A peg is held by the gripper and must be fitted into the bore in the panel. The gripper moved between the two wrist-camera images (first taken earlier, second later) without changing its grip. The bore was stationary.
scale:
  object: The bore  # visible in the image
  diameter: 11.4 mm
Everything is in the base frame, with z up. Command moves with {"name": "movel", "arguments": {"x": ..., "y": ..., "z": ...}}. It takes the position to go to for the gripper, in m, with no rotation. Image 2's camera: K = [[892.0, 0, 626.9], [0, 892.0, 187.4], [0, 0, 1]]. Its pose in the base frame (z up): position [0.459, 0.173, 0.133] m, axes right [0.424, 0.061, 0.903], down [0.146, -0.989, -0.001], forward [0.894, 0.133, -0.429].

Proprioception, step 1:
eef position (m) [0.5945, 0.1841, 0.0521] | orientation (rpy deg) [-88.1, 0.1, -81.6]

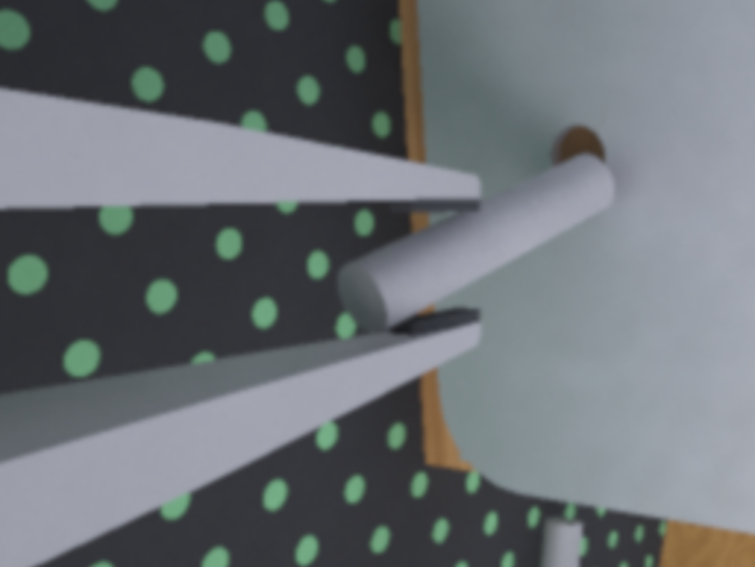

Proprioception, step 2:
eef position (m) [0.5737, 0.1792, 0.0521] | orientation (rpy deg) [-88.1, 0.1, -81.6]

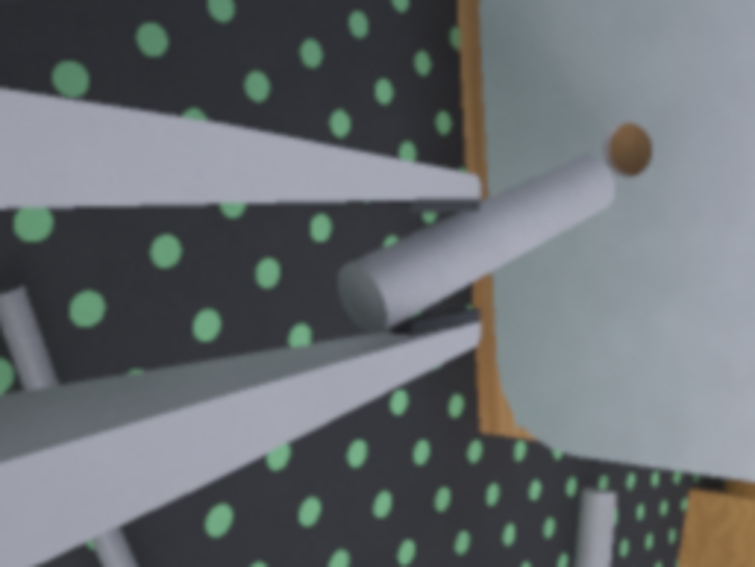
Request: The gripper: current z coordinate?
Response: 0.0521 m

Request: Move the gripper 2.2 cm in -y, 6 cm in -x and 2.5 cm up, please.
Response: {"name": "movel", "arguments": {"x": 0.5137, "y": 0.1572, "z": 0.0771}}

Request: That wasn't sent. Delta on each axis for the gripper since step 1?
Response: [-0.0208, -0.0049, 0.0000]
